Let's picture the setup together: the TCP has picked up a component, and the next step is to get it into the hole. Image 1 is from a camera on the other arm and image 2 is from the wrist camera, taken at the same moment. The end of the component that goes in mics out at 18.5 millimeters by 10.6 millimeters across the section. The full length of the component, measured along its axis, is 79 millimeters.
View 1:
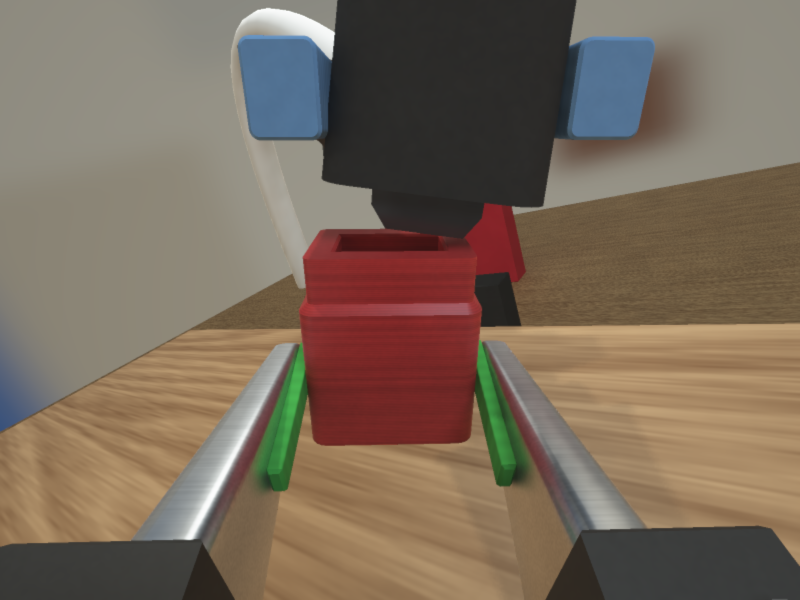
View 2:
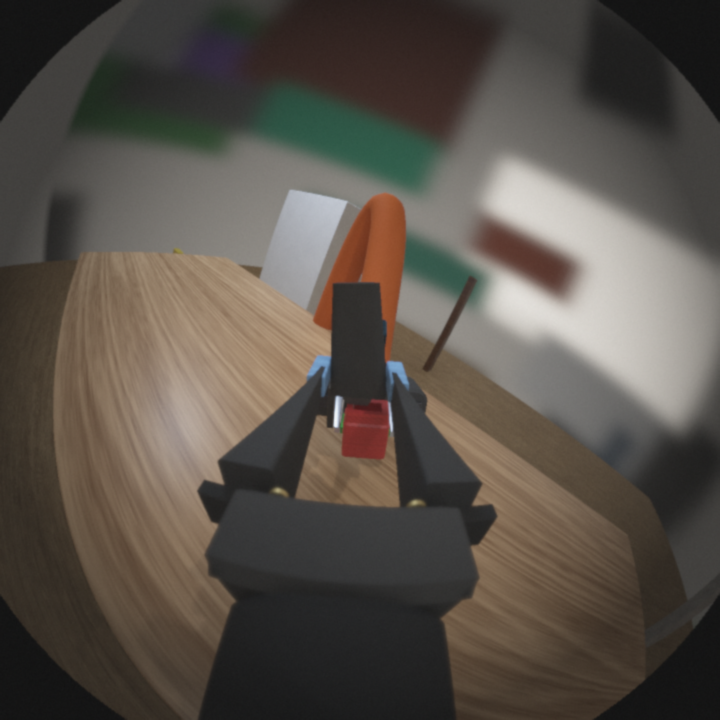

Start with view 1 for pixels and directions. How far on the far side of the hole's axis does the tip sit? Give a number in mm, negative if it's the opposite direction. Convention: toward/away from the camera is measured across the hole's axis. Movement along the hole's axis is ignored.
0

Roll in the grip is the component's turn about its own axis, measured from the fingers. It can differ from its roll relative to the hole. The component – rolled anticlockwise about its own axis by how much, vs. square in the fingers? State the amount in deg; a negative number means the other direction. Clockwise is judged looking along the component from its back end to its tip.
-10

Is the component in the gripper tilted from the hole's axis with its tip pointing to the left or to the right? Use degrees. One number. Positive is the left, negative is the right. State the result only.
+6

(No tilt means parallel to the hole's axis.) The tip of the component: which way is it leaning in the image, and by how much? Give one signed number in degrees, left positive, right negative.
6°

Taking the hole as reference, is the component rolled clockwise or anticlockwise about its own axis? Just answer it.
clockwise

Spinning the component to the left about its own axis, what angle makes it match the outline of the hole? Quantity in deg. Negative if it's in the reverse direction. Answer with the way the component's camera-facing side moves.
-10

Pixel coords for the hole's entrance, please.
(390, 241)

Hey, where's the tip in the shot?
(425, 228)

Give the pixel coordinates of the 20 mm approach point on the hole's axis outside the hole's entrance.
(388, 122)

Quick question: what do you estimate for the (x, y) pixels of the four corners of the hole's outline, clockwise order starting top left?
(341, 234), (438, 233), (445, 250), (334, 250)

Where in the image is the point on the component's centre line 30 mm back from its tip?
(449, 34)

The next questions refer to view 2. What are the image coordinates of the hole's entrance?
(367, 406)

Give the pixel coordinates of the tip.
(358, 402)

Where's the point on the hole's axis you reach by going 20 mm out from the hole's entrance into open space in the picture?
(370, 379)

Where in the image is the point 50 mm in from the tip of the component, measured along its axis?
(357, 329)

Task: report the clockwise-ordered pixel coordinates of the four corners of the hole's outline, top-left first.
(354, 401), (381, 403), (382, 411), (353, 409)

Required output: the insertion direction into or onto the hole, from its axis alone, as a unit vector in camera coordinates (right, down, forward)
[-0.08, 0.94, 0.34]

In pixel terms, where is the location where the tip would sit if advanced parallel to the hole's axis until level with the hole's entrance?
(358, 405)

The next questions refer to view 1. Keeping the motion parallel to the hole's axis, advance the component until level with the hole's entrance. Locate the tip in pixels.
(425, 241)
